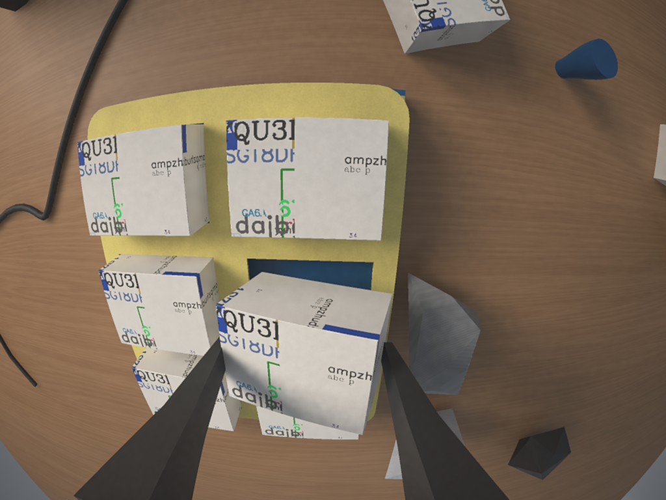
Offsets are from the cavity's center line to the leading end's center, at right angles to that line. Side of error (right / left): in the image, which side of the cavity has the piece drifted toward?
Right
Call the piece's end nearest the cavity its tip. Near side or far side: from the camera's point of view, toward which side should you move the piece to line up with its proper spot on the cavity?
Near side
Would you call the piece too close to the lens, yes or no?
No
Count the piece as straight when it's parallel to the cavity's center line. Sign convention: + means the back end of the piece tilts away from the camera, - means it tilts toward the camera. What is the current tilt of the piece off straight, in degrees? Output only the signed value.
-3
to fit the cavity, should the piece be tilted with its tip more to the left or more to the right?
left
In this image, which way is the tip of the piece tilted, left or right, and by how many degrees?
Right, 16 degrees
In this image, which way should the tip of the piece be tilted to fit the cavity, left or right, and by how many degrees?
Left, 16 degrees
